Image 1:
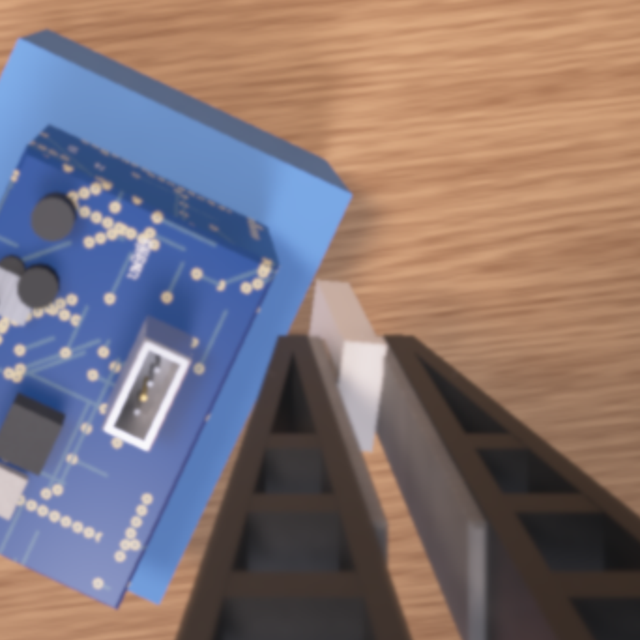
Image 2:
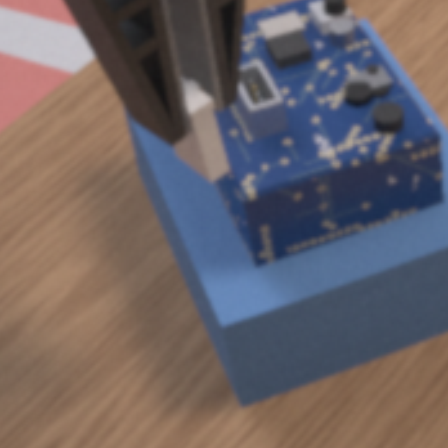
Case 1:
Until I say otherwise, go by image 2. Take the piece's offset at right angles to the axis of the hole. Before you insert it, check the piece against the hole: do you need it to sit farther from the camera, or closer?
Farther
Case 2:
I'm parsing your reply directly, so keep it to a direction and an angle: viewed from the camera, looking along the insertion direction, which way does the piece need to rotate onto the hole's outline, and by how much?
clockwise 19°
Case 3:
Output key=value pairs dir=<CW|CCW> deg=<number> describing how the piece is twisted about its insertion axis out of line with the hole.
dir=CCW deg=19
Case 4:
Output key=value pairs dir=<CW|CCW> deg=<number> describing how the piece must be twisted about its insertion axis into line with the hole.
dir=CW deg=19
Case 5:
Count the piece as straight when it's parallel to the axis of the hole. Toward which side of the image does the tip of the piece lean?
Right
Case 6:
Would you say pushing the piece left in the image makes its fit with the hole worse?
Yes
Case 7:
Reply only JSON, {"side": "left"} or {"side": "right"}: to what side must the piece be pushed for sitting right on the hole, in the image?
{"side": "right"}
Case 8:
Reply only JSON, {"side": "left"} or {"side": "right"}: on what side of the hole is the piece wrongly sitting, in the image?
{"side": "left"}
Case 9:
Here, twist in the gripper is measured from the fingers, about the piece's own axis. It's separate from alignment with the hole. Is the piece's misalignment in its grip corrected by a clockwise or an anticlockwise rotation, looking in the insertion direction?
Anticlockwise
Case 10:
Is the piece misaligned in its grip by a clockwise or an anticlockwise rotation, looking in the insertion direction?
Clockwise
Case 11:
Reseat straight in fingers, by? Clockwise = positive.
-7°
